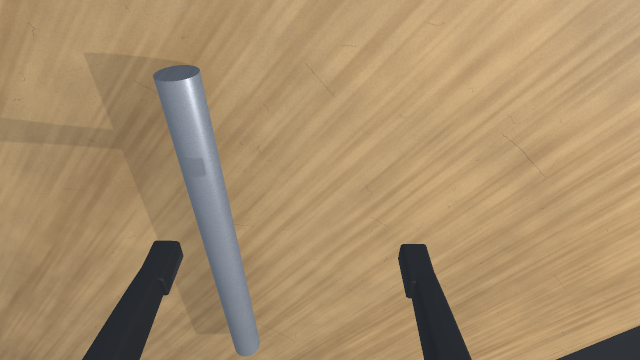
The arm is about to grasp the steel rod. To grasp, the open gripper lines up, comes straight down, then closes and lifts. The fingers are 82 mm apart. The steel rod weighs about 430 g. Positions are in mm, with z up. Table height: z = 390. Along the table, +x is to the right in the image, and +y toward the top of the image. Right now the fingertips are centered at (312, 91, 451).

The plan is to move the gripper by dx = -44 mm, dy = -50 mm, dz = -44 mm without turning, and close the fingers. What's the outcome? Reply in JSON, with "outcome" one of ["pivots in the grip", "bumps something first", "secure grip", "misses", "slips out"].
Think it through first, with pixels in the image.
Open fingertips: (147, 251) and (295, 252)
Their height above the table: 16 mm
Way in: clear.
The fingers overlap it by 2 mm from their tips.
They meet a corner or a slope.
That's too steep for friction to hold.
Answer: {"outcome": "slips out"}
